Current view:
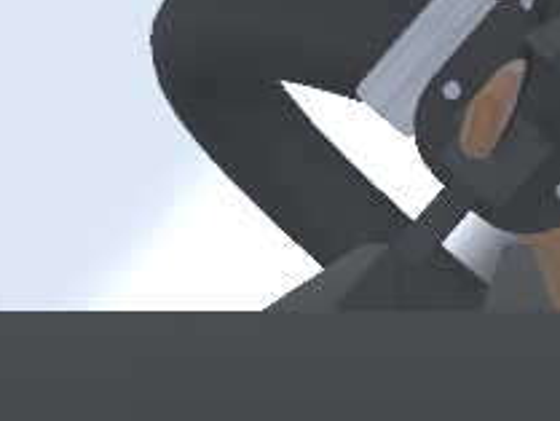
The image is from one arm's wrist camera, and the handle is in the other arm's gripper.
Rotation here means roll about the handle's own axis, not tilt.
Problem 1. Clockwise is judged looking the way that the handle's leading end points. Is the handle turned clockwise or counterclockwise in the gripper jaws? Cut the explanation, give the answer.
clockwise
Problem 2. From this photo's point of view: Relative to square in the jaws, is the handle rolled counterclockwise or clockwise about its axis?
counterclockwise
